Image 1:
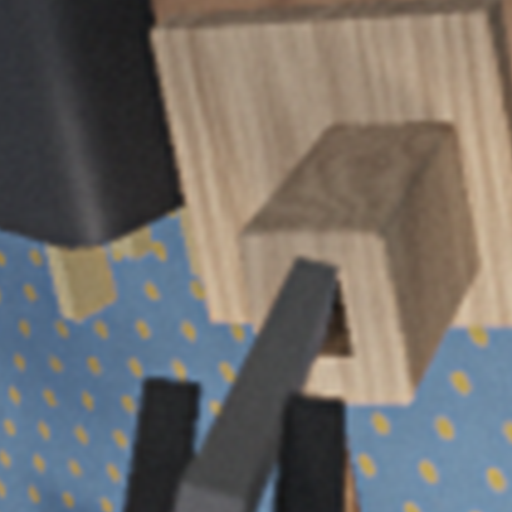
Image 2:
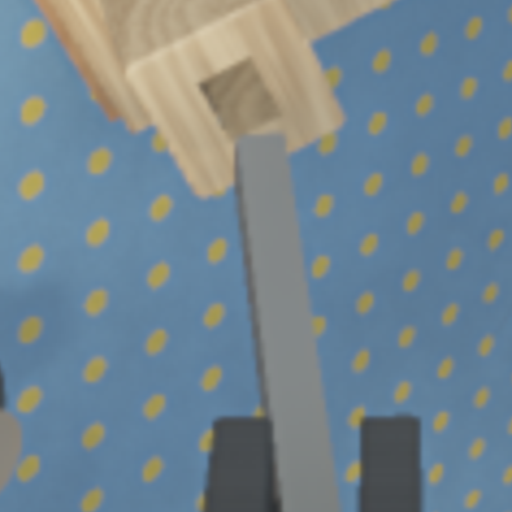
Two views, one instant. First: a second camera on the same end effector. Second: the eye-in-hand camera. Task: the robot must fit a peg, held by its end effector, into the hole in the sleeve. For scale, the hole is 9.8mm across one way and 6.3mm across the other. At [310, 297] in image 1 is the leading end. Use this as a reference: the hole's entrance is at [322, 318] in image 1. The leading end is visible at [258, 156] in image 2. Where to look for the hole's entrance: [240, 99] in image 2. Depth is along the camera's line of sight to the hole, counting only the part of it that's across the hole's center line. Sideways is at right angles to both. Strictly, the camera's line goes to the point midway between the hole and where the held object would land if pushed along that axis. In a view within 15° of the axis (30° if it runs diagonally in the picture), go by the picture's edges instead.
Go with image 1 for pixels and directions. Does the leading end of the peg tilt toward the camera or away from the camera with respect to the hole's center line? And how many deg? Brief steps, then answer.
If it were straight, the peg would be seen about 36° from end-on
It's seen about 19° from end-on
Its rear end leans 36 - 19 = 17° toward the camera, so its leading end points away from the camera
Answer: 17° away

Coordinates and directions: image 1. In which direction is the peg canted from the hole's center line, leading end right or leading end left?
Left

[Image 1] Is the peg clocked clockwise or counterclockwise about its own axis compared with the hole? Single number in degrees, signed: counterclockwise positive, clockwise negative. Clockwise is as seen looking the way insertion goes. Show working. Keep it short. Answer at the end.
Across its leading end, its midline runs from [288, 291] to [332, 302]
Matched to the hole, that would run from [288, 299] to [332, 294]
So it's rolled about 20° clockwise
Answer: -20

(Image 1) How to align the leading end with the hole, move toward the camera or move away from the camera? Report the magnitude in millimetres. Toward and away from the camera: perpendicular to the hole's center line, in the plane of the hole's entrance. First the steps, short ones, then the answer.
Image 1: leading end at [310, 297], hole at [322, 318]
Image 2: leading end at [258, 156], hole at [240, 99]
Let g be the gap along the axis, d the offset away from image 1's camera, and s the offset to the right in image 1
s ≈ -2.5 mm
In image 1 it looks -1.2 mm out along the axis: 0.59 g + 0.81 d + 0.01 s = -1.2
In image 2 it looks 6.3 mm out along the axis: 0.68 g - 0.59 d - 0.44 s = 6.3
Solving: g = 3.9 mm, d = -4.3 mm
Answer: 4.3 mm away

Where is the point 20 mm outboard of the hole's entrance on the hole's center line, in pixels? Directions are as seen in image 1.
[257, 415]

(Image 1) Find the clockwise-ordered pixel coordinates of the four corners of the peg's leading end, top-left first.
[296, 254], [340, 266], [324, 339], [280, 327]

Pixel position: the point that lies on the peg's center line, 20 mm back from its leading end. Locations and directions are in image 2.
[282, 329]

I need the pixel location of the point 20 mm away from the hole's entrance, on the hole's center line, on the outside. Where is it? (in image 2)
[296, 228]

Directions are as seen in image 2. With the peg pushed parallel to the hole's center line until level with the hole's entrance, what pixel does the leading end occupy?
[248, 133]

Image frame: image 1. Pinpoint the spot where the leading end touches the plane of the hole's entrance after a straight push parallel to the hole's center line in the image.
[322, 280]
